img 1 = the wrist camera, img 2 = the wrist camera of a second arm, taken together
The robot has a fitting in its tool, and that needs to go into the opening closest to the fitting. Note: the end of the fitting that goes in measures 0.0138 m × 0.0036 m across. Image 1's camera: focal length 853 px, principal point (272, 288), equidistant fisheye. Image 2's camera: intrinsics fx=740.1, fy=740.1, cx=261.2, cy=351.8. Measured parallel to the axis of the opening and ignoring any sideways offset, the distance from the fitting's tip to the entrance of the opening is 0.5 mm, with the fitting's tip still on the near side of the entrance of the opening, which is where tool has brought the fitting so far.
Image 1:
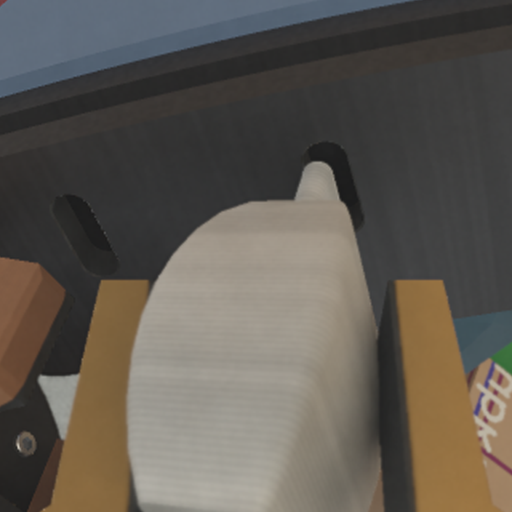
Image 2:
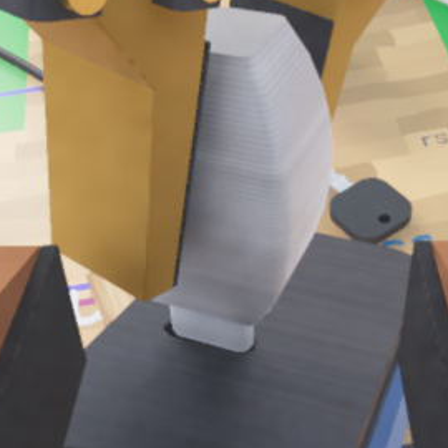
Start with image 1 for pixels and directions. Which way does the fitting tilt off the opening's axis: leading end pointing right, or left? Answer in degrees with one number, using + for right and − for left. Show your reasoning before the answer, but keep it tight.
Leading end at (326, 200)
30 mm back along its center line: (274, 389)
If it were straight, that would be at (329, 385)
The difference has a component of 56.0 px left
At about 9.4 px/mm, that's 56.0 / 9.4 = 6.0 mm
Its back end leans asin(6.0 / 30) = 12° that way, so its leading end points right
=> 12
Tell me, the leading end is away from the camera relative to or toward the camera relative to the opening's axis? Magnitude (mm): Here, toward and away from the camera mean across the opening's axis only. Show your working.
Image 1: leading end at (326, 200), opening at (334, 191)
Image 2: leading end at (212, 336), opening at (210, 334)
Let g be the gap along the axis, d the offset away from image 1's camera, and s the offset to the right in image 1
s ≈ -1.0 mm
In image 1 it looks 1.1 mm out along the axis: 0.64 g + 0.77 d + 0.01 s = 1.1
In image 2 it looks -0.3 mm out along the axis: 0.84 g - 0.3 d + 0.46 s = -0.3
Solving: g = 0.5 mm, d = 1.0 mm
=> Away, 1.0 mm
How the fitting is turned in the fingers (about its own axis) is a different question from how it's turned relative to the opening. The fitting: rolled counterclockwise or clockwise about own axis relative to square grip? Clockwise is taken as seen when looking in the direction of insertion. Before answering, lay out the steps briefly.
Across its leading end, its midline runs from (314, 200) to (339, 200)
Square in the fingers, that would run from (314, 198) to (339, 202)
So it's rolled about 14° counterclockwise
=> Counterclockwise
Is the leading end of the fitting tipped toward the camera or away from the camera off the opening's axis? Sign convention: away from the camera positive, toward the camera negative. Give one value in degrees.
-3
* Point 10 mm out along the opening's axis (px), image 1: (335, 244)
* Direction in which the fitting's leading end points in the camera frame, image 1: [0.23, -0.74, 0.63]
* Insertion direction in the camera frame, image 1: [0.03, -0.72, 0.69]
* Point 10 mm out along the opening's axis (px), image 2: (212, 281)
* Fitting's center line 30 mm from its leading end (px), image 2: (201, 174)
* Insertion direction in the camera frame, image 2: [-0.06, 0.82, 0.56]
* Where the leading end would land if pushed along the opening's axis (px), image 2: (212, 339)
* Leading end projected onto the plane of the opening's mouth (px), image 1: (326, 197)
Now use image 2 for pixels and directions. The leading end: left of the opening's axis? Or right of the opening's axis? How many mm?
Right, 0.4 mm
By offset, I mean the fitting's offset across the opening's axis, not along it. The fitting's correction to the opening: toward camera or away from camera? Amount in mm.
Away from camera, 1.4 mm.
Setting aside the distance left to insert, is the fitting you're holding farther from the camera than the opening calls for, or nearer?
Nearer
